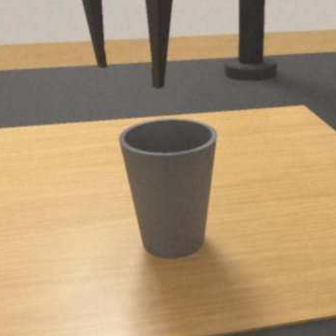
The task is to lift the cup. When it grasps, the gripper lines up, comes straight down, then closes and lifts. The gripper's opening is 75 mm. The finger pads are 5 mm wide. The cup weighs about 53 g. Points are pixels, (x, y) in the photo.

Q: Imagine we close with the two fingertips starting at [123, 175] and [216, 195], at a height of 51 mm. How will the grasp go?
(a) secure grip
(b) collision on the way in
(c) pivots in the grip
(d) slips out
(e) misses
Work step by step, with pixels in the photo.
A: Way in: clear.
The fingers overlap it by 36 mm from their tips.
Width at the pads: 62 mm
Once gripped, the pads press on it about 10° from head-on.
Weight: about 53 g
Center of mass: [171, 192], 8 mm horizontally from the middle of where it's gripped
The pads can hold that.
Answer: a
